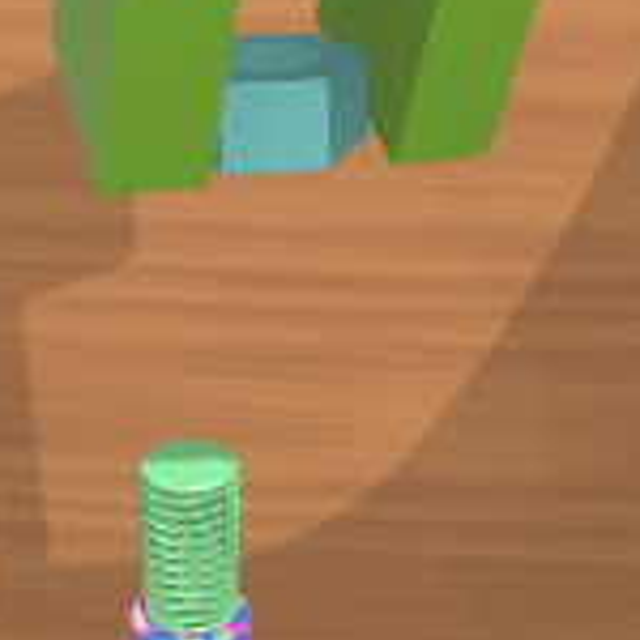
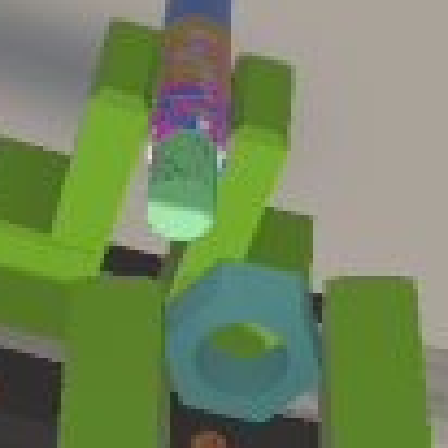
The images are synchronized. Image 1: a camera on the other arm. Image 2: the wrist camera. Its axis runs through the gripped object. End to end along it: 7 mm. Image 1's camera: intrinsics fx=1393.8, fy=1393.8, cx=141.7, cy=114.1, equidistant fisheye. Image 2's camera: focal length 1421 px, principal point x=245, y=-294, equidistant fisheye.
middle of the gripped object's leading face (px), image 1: x=268, y=145
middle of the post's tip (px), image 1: x=189, y=462
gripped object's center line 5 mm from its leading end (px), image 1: x=267, y=80
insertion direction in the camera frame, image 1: [0.02, 0.96, 0.28]
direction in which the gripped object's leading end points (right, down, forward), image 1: [0.05, 0.95, 0.30]
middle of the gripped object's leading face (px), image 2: x=243, y=319
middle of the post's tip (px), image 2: x=180, y=211
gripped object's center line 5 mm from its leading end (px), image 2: x=242, y=349
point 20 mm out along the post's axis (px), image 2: x=172, y=305
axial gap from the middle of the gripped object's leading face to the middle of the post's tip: 24.9 mm
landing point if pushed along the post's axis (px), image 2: x=243, y=199
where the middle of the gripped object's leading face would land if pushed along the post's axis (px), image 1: x=265, y=440
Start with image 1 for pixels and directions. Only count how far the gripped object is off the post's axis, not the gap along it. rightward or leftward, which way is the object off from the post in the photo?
rightward
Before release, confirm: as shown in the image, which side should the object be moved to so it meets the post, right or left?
Left
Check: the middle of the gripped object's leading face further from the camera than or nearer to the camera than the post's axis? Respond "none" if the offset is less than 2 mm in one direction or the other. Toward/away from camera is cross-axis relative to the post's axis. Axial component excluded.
further
